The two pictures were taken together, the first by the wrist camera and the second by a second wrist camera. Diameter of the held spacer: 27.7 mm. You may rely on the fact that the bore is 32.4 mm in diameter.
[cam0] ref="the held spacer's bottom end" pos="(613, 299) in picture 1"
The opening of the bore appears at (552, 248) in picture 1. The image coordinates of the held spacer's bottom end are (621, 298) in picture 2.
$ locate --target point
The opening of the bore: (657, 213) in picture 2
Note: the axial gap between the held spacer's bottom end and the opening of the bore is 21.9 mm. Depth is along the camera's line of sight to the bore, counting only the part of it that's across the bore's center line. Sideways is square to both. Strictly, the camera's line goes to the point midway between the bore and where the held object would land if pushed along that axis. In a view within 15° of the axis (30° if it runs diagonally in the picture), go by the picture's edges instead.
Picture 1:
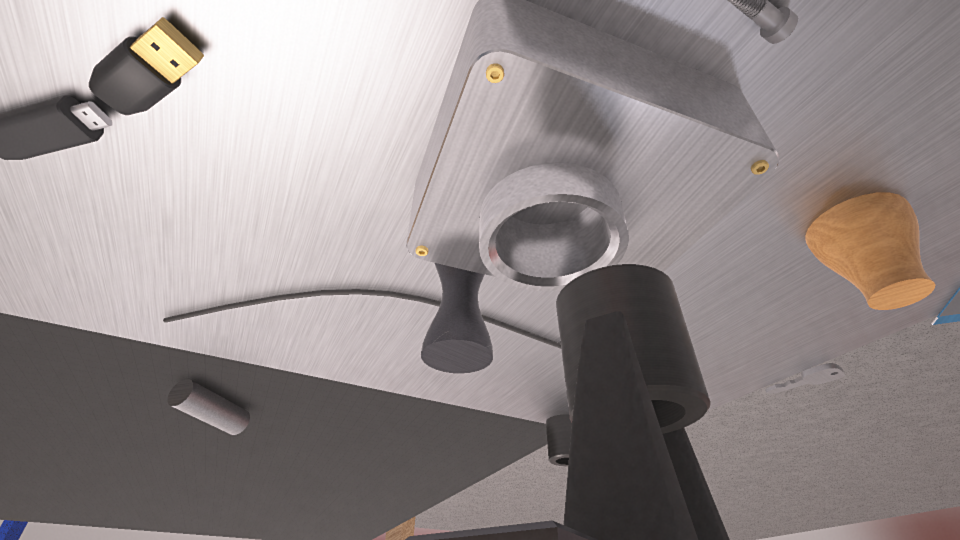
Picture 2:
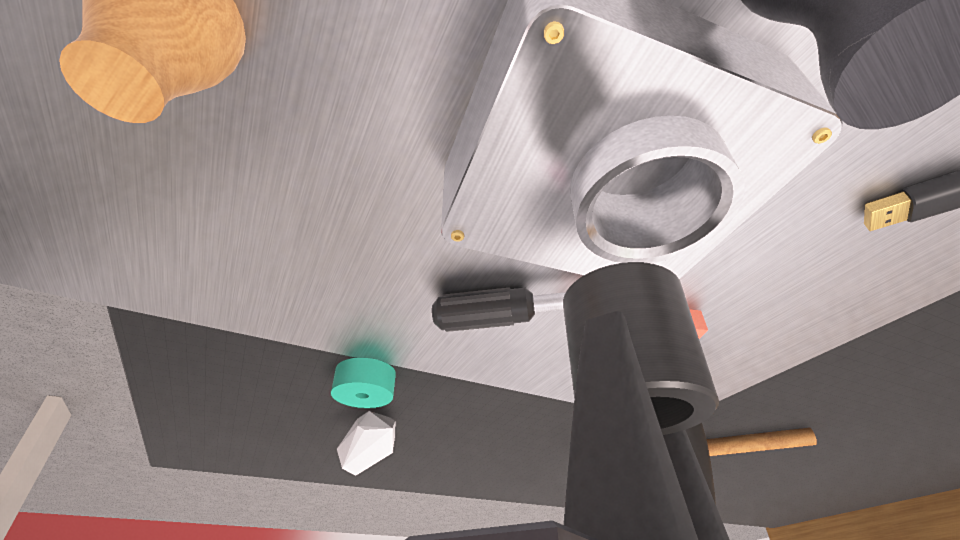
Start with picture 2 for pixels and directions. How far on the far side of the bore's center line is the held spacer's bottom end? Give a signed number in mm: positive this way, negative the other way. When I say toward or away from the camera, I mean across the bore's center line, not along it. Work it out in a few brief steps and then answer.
Picture 2: leading end at (621, 298), bore at (657, 213)
Picture 1: leading end at (613, 299), bore at (552, 248)
Let g be the gap along the axis, d the offset away from picture 2's camera, and s the offset to the right in picture 2
s ≈ -13.9 mm
In picture 2 it looks 16.6 mm out along the axis: 0.75 g + 0.66 d + 0.05 s = 16.6
In picture 1 it looks 13.8 mm out along the axis: 0.77 g - 0.62 d + 0.15 s = 13.8
Solving: g = 21.8 mm, d = 1.4 mm
Answer: 1.4

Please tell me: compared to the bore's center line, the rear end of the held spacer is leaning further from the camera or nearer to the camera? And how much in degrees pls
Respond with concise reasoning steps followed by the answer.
Leading end at (621, 298)
10 mm back along its center line: (628, 334)
If it were straight, that would be at (629, 335)
The difference has a component of 0.2 px nearer to the camera
At about 2.22 px/mm, that's 0.2 / 2.22 = 0.1 mm
Its rear end leans asin(0.1 / 10) = 1° that way, so its leading end points further from the camera
Answer: Nearer, 1 degree

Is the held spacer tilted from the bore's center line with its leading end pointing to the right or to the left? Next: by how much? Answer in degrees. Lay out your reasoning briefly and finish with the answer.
Leading end at (621, 298)
10 mm back along its center line: (628, 334)
If it were straight, that would be at (629, 335)
The difference has a component of 0.7 px to the left
At about 4.56 px/mm, that's 0.7 / 4.56 = 0.2 mm
Its rear end leans asin(0.2 / 10) = 1° that way, so its leading end points to the right
Answer: Right, 1 degree
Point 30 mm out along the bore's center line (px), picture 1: (562, 343)
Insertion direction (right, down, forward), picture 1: [0.01, -0.79, 0.61]
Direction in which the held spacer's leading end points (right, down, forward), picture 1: [-0.01, -0.79, 0.61]
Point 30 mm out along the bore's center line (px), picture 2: (691, 310)
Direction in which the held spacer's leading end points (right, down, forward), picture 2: [0.01, -0.78, 0.63]
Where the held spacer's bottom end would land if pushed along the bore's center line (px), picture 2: (604, 232)
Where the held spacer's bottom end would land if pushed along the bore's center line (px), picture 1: (600, 232)
